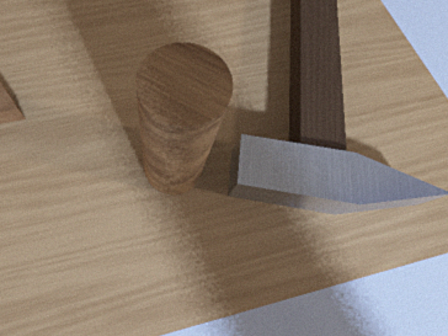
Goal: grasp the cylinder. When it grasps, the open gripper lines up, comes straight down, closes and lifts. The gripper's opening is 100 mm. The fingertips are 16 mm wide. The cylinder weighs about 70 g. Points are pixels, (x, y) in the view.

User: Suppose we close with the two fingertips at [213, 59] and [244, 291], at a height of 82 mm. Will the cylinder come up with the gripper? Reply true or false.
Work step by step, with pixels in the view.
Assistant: Way in: clear.
The fingers overlap it by 25 mm from their tips.
They only catch its edge, so the first finger pushes it aside.
Answer: false
